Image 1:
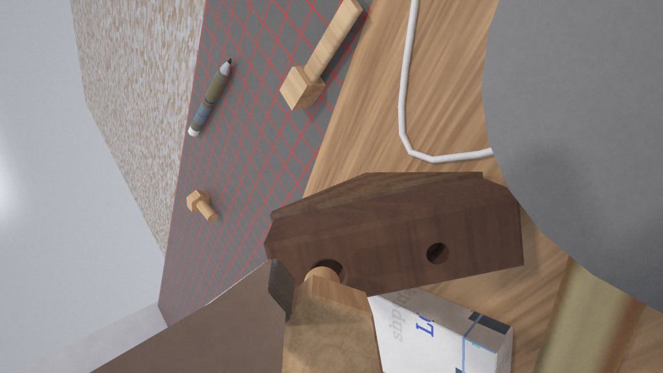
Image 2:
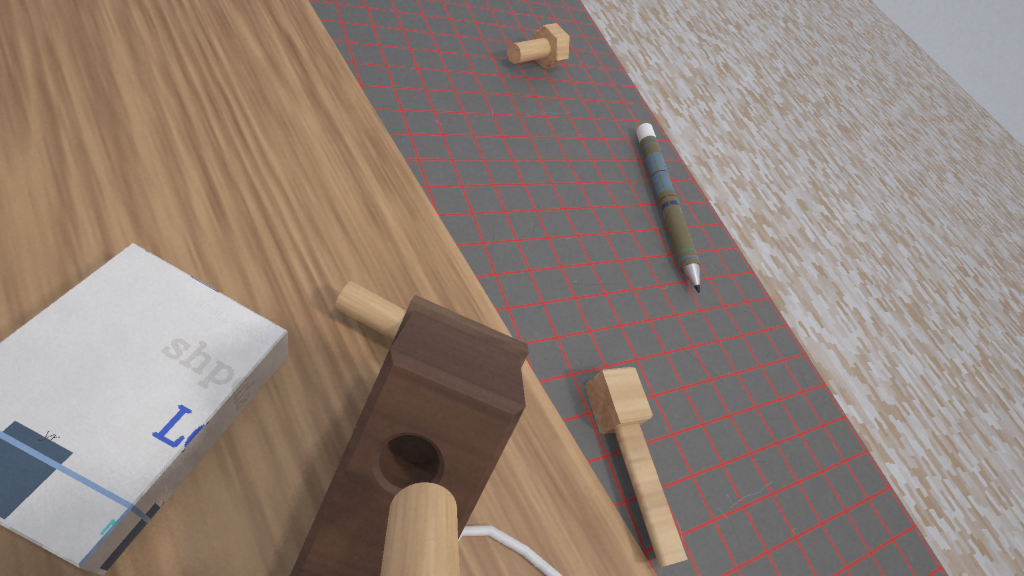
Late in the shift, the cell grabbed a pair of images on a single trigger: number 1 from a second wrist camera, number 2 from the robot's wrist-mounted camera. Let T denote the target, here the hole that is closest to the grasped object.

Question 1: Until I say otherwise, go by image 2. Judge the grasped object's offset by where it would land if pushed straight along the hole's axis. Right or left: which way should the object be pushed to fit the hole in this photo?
It should be pushed to the left.
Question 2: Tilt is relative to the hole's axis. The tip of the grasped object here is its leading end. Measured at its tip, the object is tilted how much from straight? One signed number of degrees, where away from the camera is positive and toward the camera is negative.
-2.9°
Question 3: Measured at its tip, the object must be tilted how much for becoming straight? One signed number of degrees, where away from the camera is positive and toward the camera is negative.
+2.9°
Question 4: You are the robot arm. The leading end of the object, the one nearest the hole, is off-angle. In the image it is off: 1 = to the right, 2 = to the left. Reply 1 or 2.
2
